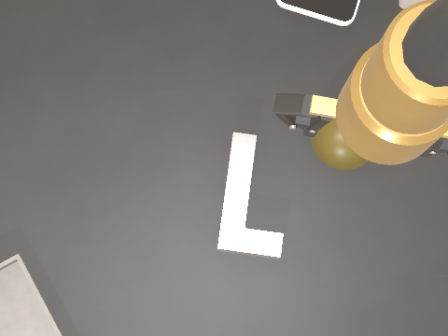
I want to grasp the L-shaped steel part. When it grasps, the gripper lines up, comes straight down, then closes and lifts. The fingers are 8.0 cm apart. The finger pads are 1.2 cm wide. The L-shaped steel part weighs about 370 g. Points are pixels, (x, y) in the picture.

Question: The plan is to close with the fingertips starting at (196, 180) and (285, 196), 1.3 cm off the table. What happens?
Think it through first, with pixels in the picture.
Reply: Way in: clear.
The fingers overlap it by 0.3 cm from their tips.
Width at the pads: 2.0 cm
Once gripped, the pads press on it head-on.
Weight: about 370 g
Center of mass: (242, 205), 1.6 cm horizontally from the middle of where it's gripped
The pads can hold that.
Answer: It's held firmly, and lifts cleanly.
